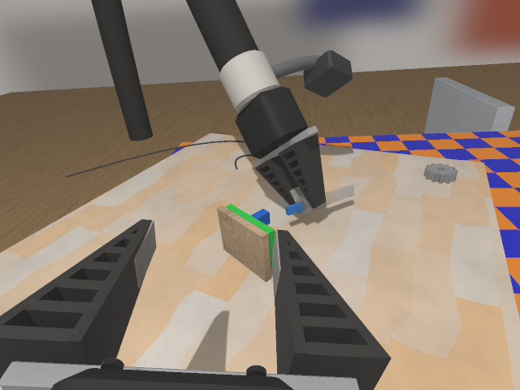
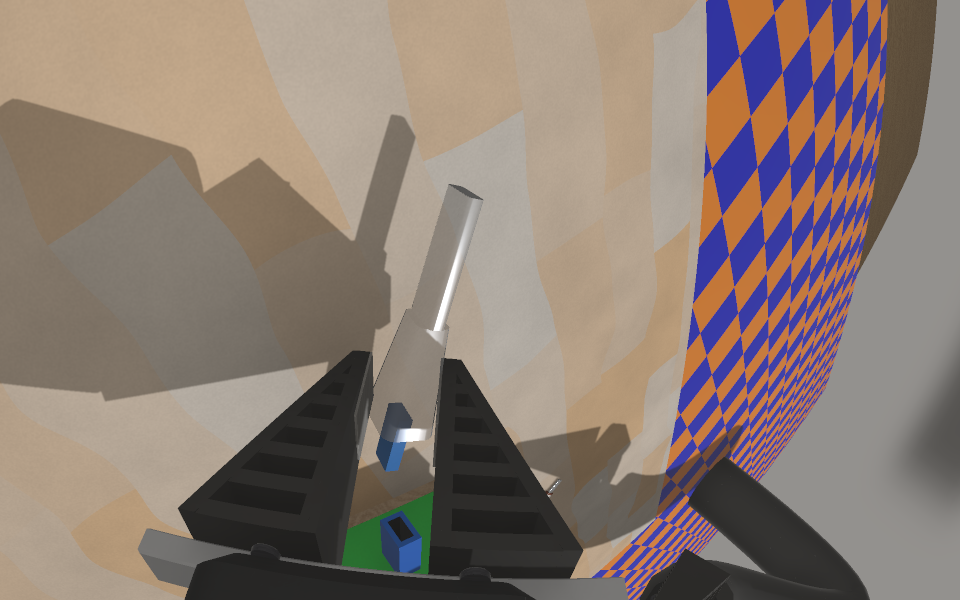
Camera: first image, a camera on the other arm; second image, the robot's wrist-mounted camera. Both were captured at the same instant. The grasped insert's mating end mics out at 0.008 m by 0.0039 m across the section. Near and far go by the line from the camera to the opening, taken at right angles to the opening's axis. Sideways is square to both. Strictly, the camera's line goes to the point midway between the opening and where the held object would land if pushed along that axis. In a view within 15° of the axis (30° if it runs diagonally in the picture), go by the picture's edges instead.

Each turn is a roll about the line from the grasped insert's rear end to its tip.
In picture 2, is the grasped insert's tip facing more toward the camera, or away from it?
Away
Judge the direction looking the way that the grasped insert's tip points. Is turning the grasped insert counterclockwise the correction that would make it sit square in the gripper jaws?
No
